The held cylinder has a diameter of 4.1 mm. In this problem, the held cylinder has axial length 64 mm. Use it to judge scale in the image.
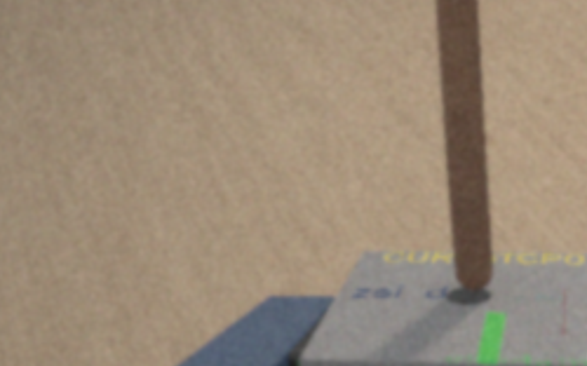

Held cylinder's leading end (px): (475, 288)
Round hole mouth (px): (468, 295)
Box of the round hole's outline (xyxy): [445, 286, 491, 305]
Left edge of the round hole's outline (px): (445, 296)
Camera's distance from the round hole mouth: 9.1 cm
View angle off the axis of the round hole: 67 deg
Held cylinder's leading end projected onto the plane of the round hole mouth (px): (475, 291)
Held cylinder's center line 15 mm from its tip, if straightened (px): (472, 150)
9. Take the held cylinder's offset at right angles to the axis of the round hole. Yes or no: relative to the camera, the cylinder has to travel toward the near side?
Yes
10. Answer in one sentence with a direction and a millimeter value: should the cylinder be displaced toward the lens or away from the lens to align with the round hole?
It should be displaced 1.0 mm toward the lens.
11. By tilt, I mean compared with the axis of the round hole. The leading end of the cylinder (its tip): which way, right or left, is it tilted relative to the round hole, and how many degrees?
Right, 3°
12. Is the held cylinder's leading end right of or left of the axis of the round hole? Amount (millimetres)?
0.7 mm right
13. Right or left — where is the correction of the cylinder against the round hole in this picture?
Left
